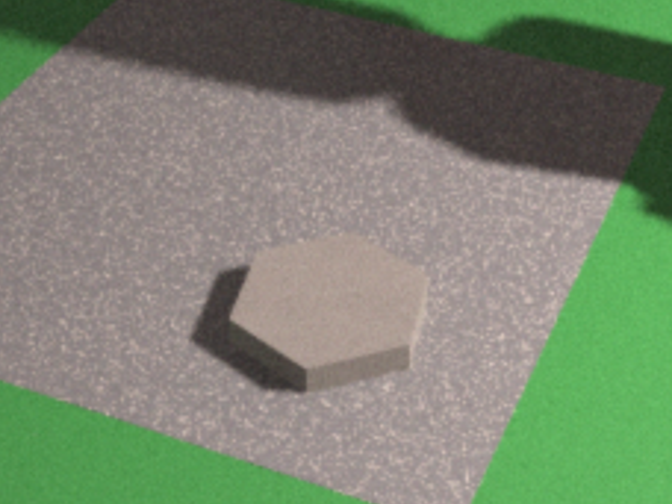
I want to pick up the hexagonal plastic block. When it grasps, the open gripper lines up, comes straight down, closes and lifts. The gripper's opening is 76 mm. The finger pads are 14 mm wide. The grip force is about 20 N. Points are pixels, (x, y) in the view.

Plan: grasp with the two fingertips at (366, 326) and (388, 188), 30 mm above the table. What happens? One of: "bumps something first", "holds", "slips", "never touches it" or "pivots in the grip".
never touches it
